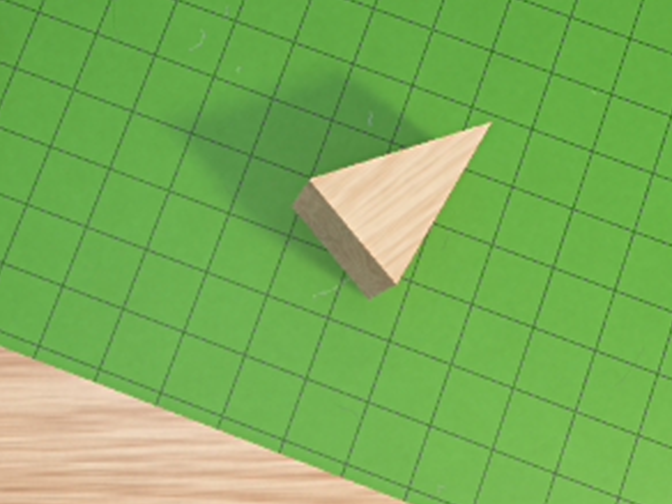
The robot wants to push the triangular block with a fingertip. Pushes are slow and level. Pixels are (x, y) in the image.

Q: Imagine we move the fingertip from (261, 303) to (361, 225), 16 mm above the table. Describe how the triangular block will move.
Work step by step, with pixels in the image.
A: In the image, it goes mostly right.
The center of mass is at (384, 207). Projected to the push's height, it's at (388, 204).
The push's line passes through the center of mass.
Pushing right, through the center of mass, slides it with almost no turn.
Answer: It slides along with almost no turn.
